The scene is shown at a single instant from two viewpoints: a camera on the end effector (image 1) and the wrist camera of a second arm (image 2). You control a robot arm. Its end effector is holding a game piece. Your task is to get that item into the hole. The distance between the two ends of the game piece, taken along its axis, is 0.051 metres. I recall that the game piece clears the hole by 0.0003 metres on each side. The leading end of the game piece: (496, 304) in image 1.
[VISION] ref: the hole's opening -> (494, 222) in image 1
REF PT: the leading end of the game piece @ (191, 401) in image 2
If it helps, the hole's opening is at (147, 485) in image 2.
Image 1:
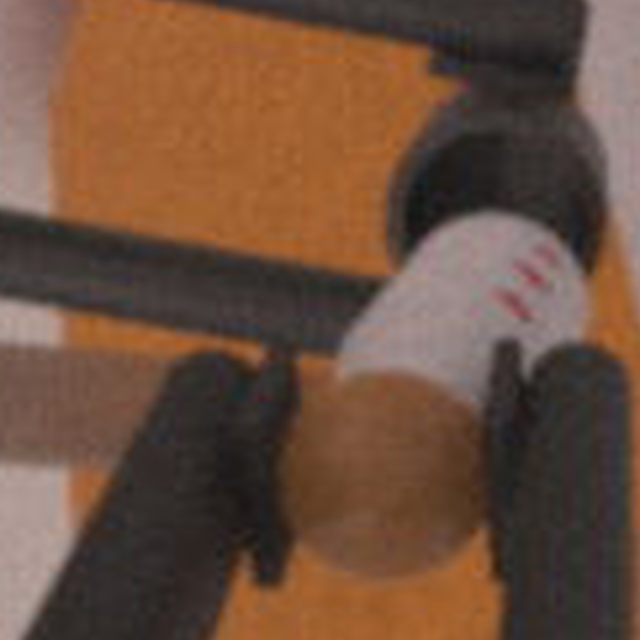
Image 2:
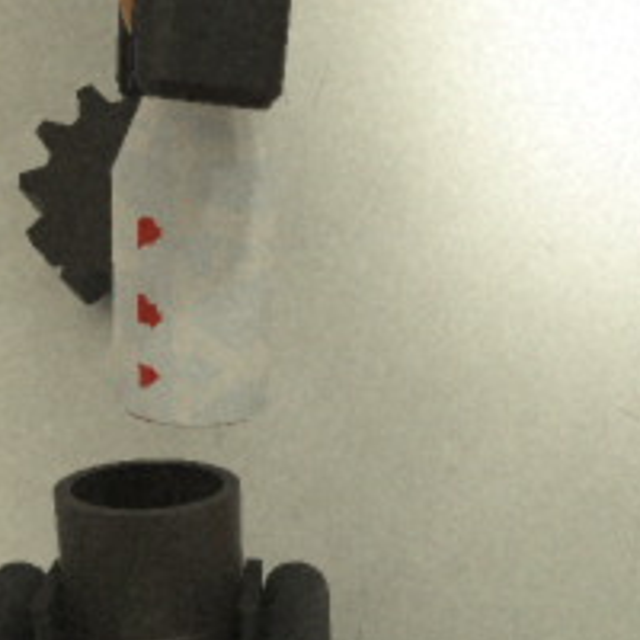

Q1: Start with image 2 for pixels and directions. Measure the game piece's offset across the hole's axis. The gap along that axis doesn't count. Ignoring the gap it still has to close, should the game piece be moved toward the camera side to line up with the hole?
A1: Yes

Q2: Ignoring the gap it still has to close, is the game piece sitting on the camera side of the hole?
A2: No

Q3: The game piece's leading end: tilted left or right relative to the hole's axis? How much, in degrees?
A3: Left, 3°

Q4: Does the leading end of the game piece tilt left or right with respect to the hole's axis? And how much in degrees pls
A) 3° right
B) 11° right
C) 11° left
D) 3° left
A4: D

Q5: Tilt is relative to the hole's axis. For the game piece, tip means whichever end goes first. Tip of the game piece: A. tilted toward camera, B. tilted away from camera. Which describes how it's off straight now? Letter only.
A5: B

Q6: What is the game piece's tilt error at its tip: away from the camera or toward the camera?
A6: The tip is off by 7° away from the camera.

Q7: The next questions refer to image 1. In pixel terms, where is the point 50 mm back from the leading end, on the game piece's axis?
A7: (361, 516)

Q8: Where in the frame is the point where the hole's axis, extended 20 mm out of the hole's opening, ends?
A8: (480, 271)

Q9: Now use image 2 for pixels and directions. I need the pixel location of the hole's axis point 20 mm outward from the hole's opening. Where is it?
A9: (137, 314)

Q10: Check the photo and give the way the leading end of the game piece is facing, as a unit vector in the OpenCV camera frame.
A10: [-0.06, 0.86, 0.50]

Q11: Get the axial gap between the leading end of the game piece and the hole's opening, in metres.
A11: 0.010 m

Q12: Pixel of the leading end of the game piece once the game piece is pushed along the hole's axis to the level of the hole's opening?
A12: (194, 480)

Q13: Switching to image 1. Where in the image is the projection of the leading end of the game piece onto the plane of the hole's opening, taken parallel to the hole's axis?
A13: (503, 279)
